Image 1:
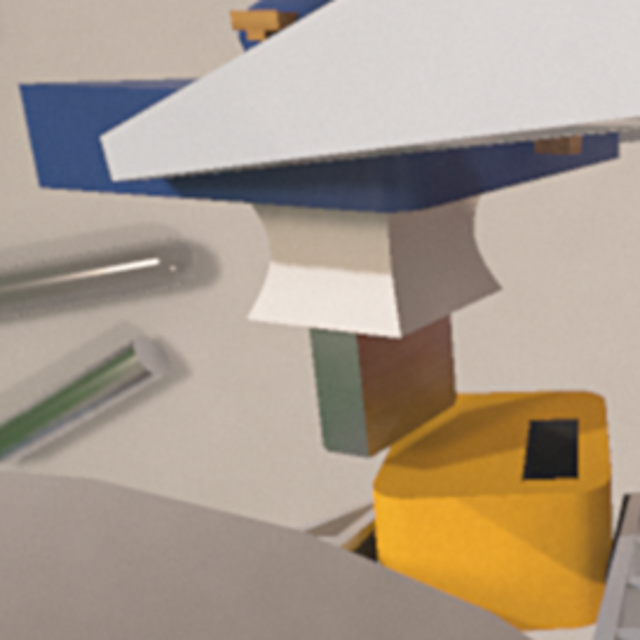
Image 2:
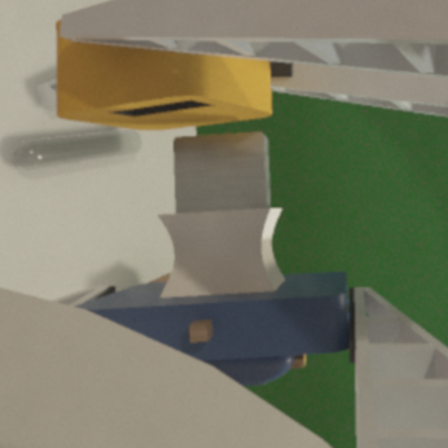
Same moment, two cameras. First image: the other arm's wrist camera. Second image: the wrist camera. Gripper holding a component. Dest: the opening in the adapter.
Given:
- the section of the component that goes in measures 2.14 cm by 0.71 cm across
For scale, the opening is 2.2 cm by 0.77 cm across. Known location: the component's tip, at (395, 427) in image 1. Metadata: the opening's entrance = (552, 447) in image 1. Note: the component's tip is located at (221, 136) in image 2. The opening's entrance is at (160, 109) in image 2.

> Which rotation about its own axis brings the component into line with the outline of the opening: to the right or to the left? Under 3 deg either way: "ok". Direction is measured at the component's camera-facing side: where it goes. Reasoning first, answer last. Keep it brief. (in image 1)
Across its tip, its midline runs from (374, 424) to (415, 430)
Matched to the opening, that would run from (370, 428) to (419, 426)
So it's rolled about 25° to the left
Answer: right
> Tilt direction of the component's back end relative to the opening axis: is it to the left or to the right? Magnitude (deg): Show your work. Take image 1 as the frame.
Tip at (395, 427)
30 mm back along its center line: (375, 217)
If it were straight, that would be at (377, 216)
The difference has a component of 1.4 px to the left
At about 7.94 px/mm, that's 1.4 / 7.94 = 0.2 mm
Its back end leans asin(0.2 / 30) = 0° that way
Answer: 0 deg
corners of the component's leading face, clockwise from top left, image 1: (327, 451), (416, 400), (454, 405), (370, 458)
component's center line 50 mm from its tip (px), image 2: (229, 347)
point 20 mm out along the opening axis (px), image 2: (162, 205)
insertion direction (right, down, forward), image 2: [-0.05, -1.00, 0.09]
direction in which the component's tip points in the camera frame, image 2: [-0.06, -0.99, 0.08]
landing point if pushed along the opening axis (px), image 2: (220, 122)
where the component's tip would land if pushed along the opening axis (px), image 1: (396, 449)
